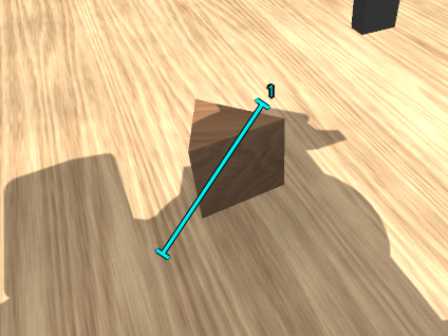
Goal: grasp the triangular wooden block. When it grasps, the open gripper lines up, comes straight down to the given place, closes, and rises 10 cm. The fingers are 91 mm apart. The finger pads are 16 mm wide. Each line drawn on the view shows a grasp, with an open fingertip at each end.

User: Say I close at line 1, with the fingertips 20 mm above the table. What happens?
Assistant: It's held firmly, and lifts cleanly.
